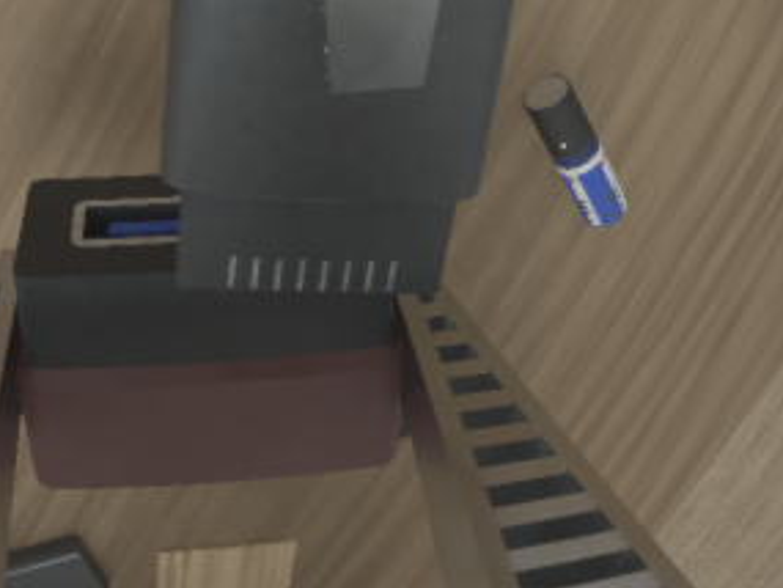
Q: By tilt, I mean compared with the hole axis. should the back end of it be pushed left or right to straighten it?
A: left
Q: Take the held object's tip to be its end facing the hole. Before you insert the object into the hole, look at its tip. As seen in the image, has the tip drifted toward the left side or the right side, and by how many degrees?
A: The left side, 7 degrees
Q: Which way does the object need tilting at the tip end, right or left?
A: Right
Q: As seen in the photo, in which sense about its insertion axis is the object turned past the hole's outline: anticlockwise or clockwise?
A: clockwise
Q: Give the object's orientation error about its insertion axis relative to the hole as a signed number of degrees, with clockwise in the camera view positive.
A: 2°
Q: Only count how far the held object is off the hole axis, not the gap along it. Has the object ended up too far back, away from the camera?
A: No
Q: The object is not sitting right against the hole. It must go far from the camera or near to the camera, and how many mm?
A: Far from the camera, by 14.3 mm.
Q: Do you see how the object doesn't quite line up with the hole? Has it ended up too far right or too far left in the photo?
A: It's ended up too far right.
